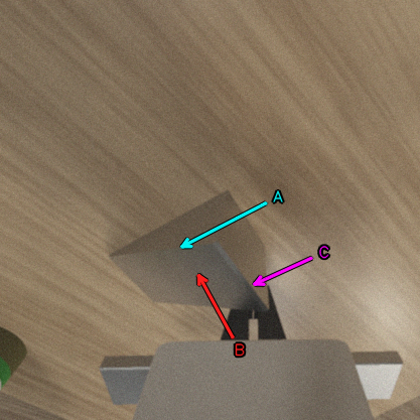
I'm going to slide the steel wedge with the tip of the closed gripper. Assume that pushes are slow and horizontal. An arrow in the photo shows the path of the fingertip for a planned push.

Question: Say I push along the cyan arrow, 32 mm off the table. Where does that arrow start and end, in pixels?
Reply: From [265, 203] to [182, 246]

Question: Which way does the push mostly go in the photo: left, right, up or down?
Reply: left

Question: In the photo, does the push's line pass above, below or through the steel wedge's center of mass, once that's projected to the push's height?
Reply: Above it

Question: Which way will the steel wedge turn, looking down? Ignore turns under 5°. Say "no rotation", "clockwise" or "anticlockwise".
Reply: anticlockwise
